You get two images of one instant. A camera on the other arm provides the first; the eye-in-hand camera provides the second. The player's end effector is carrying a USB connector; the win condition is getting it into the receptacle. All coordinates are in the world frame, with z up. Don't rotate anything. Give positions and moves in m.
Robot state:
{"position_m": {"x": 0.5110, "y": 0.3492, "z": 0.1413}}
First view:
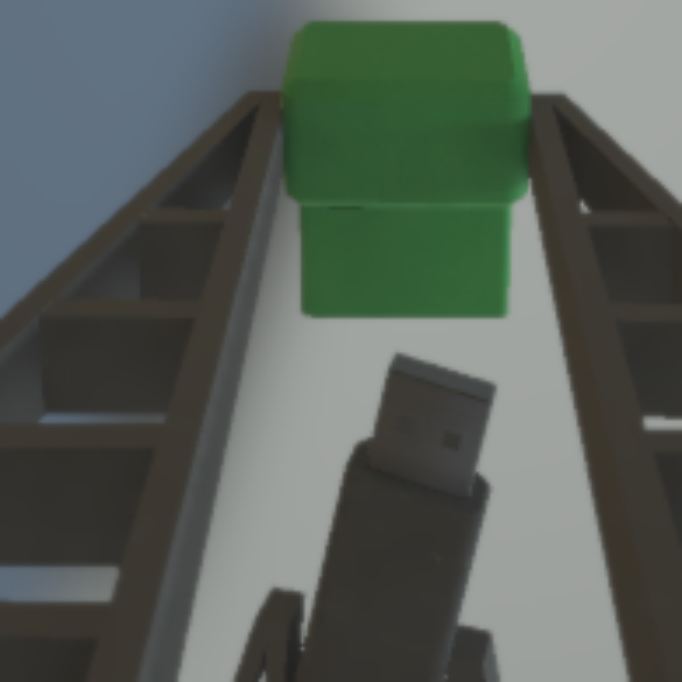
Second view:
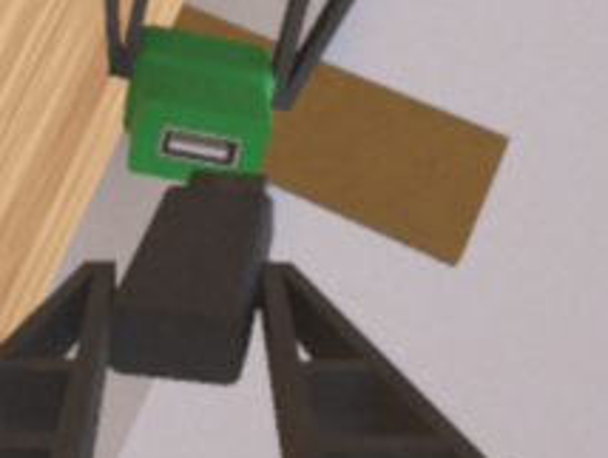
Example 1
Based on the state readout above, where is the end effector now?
{"x": 0.5110, "y": 0.3492, "z": 0.1413}
